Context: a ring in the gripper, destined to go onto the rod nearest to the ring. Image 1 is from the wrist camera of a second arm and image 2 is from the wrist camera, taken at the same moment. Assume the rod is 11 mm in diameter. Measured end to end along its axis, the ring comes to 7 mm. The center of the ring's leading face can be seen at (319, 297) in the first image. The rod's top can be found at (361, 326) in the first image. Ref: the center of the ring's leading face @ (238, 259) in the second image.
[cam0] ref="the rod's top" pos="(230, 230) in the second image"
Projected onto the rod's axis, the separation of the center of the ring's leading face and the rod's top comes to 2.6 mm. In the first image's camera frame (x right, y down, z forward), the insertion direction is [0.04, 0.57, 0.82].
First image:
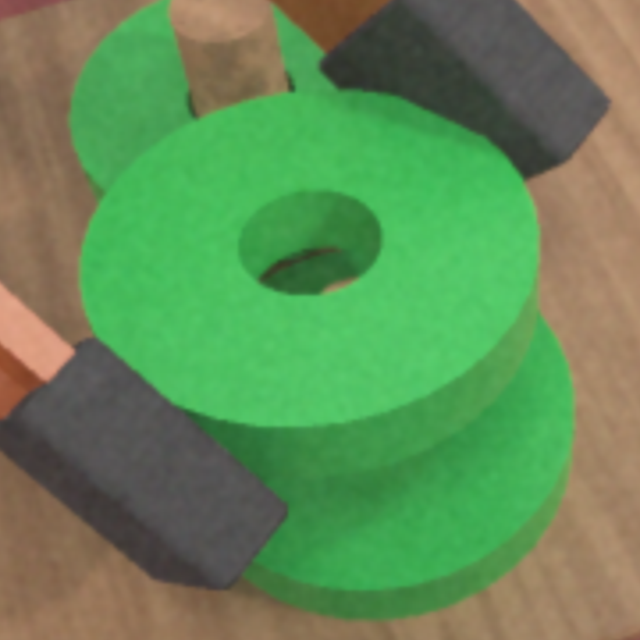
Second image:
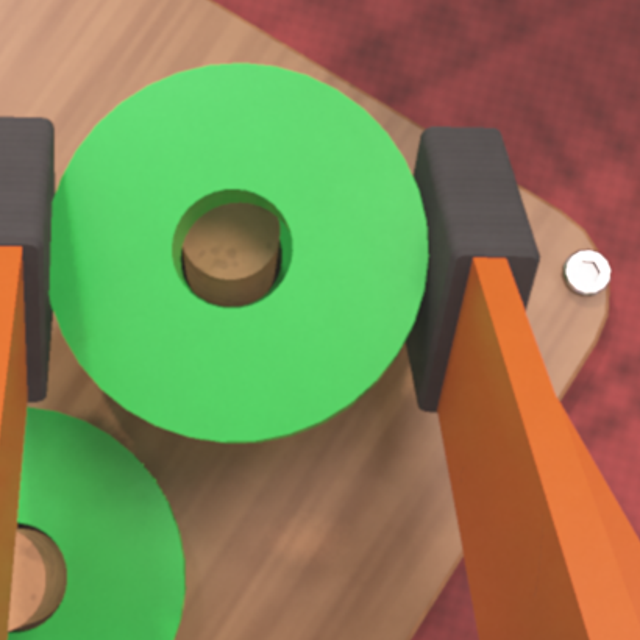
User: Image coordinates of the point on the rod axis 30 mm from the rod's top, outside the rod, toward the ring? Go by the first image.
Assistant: (322, 96)
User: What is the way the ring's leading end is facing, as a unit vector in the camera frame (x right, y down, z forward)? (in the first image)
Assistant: [0.03, 0.64, 0.76]
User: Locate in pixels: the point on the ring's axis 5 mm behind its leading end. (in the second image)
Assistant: (233, 251)
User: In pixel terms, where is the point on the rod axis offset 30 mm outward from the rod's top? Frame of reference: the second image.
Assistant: (229, 155)
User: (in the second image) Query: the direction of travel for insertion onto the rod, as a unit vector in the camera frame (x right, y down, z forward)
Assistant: [0.08, 0.21, 0.97]
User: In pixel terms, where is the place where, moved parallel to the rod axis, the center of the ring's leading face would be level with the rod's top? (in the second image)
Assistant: (237, 264)
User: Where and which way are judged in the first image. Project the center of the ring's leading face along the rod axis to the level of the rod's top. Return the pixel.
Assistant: (322, 314)
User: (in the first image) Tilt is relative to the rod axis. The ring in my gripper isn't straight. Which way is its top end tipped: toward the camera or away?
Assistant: Away from the camera.
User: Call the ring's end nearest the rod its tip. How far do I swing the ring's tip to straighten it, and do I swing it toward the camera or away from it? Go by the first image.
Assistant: 5°, away from the camera
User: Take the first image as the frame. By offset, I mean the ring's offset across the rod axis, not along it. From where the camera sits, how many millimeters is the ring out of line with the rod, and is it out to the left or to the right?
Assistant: 3.2 mm, to the left
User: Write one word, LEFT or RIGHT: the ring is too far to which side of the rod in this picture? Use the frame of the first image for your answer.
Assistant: LEFT
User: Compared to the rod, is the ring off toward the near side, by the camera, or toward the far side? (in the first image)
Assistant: Toward the far side, 2.1 mm.
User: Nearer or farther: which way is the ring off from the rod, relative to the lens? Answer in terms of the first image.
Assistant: Farther
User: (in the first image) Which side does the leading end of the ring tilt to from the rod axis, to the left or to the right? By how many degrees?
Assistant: left, 2 degrees
